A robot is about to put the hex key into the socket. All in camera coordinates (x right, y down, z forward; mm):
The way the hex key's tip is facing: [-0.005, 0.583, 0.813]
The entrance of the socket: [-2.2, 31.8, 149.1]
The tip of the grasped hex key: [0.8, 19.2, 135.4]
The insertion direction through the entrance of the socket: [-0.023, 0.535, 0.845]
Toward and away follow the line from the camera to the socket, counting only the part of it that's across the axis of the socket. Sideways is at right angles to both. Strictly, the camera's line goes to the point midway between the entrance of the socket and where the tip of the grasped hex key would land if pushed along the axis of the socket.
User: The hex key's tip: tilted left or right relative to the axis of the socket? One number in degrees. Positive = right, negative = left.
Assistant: 1.2
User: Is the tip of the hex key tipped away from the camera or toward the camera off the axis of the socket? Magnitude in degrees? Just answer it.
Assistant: Toward, 3.3°
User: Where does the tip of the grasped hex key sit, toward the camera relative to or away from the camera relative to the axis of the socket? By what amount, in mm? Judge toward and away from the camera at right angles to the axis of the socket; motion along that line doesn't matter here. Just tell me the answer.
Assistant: Away, 3.4 mm
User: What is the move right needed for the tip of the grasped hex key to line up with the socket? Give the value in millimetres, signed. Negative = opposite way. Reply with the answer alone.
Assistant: -2.4
